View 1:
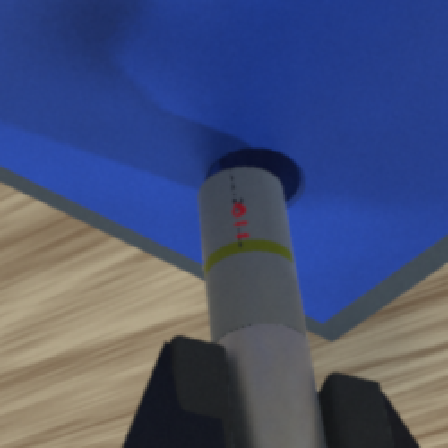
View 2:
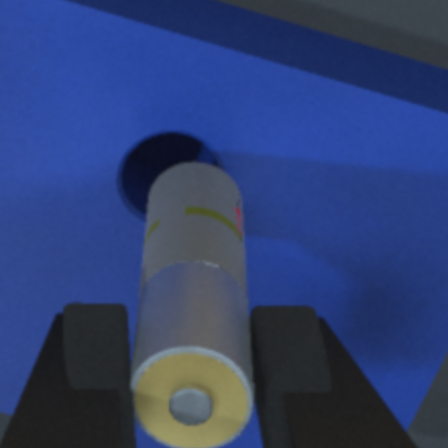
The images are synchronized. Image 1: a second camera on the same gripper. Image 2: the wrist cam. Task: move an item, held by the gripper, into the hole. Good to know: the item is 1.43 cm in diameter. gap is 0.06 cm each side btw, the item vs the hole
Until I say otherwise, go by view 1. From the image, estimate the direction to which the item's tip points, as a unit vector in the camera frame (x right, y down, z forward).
[-0.03, -0.73, 0.68]

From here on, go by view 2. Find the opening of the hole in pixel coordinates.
(170, 179)

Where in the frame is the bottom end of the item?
(195, 203)

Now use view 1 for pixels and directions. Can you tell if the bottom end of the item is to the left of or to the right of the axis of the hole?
left

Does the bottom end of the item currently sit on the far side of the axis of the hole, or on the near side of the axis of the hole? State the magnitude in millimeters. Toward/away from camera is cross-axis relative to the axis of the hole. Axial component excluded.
near side, 2.6 mm

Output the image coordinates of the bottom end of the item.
(239, 193)

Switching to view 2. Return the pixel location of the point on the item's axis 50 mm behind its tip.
(190, 402)

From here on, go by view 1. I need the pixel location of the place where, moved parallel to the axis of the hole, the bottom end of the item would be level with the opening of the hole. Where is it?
(239, 172)

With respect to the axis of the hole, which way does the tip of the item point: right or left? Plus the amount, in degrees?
left, 6°

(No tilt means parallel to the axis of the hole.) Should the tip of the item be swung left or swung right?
It should be swung right.

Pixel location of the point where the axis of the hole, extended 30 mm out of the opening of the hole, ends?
(256, 326)

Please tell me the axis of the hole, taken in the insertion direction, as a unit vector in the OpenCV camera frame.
[0.08, -0.69, 0.72]

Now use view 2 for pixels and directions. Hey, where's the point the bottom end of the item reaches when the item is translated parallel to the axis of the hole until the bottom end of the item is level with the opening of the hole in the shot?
(191, 188)

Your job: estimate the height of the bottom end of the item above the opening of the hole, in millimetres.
5.0 mm

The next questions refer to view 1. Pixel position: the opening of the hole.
(255, 183)

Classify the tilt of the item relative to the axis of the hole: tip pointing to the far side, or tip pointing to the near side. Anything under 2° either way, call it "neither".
near side

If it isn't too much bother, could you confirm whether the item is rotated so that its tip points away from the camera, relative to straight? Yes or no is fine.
No
